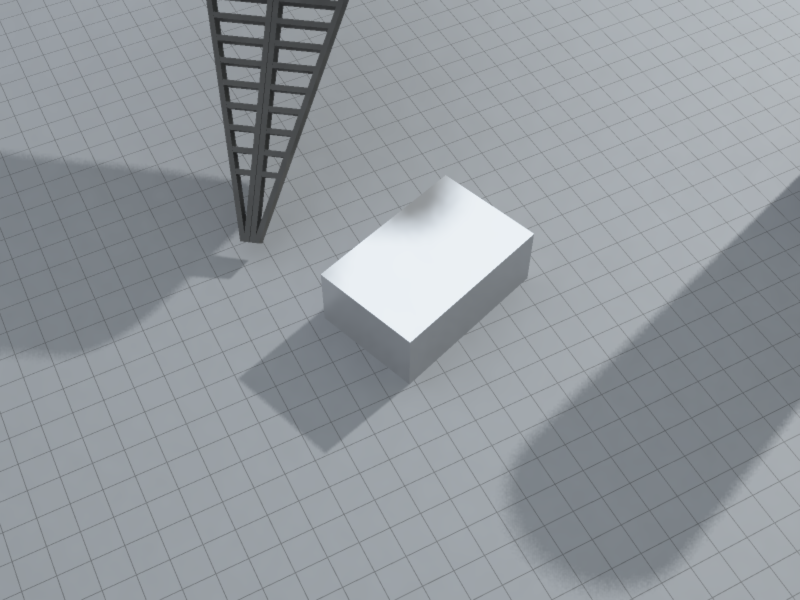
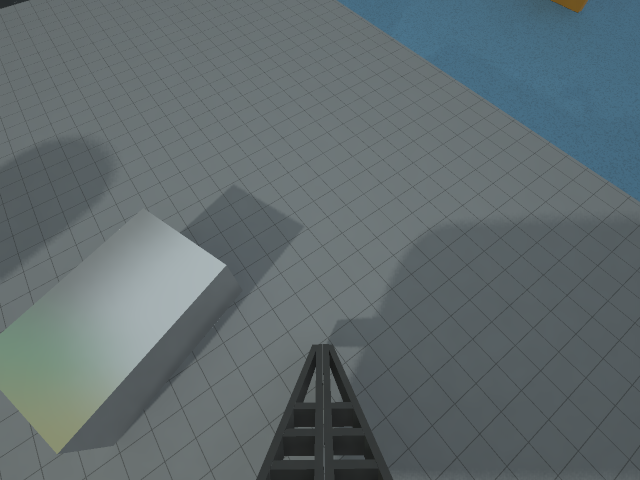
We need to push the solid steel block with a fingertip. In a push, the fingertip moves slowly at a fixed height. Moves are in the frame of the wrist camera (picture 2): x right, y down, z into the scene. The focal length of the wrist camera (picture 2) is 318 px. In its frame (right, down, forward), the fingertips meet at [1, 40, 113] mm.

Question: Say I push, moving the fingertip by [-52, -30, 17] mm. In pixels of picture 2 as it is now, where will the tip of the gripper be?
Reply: [194, 265]

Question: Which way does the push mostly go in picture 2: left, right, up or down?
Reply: left

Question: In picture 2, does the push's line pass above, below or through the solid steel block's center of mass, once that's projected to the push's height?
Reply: Above it

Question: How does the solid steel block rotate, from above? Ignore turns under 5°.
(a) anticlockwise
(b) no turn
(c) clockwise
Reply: a

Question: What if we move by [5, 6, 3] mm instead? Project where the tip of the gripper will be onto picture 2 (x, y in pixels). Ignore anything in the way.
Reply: [335, 367]

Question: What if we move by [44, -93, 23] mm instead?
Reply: [425, 115]

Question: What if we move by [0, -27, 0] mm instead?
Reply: [322, 276]
